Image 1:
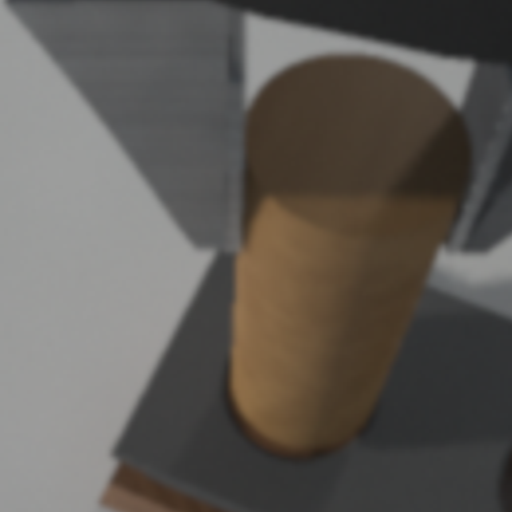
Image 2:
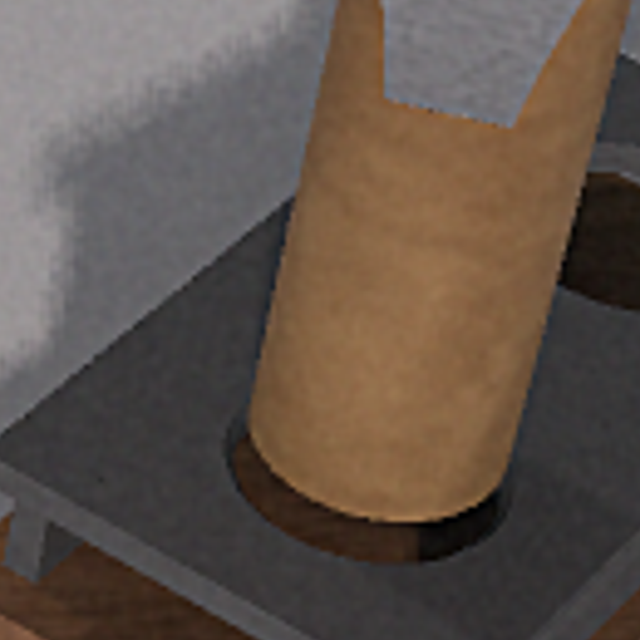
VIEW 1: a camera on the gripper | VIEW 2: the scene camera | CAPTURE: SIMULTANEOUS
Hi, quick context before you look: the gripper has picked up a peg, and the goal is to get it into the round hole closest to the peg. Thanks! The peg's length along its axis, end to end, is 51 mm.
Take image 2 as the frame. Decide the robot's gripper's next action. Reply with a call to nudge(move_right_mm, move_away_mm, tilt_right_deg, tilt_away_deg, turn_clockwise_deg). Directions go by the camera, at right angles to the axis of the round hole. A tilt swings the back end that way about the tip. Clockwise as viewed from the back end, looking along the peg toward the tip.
nudge(-0.1, -0.2, 0, 0, 0)
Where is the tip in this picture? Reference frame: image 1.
(305, 378)
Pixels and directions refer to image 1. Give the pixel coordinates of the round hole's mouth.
(302, 386)
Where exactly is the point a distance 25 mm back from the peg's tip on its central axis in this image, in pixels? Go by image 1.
(326, 288)
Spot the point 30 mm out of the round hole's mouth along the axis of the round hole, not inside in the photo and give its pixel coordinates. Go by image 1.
(328, 278)
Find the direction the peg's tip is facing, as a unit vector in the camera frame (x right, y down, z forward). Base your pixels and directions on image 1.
[0.01, 0.48, 0.88]
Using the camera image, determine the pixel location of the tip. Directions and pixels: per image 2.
(378, 432)
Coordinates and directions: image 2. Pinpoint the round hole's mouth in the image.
(369, 465)
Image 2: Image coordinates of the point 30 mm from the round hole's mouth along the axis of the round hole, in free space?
(447, 141)
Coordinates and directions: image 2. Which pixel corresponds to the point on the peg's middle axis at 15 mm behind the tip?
(417, 274)
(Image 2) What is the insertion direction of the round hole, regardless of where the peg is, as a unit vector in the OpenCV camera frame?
[-0.12, 0.72, 0.68]
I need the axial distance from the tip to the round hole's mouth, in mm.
3.1
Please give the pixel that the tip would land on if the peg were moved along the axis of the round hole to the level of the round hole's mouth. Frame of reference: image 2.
(371, 464)
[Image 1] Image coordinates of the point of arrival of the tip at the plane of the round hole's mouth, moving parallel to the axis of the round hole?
(303, 386)
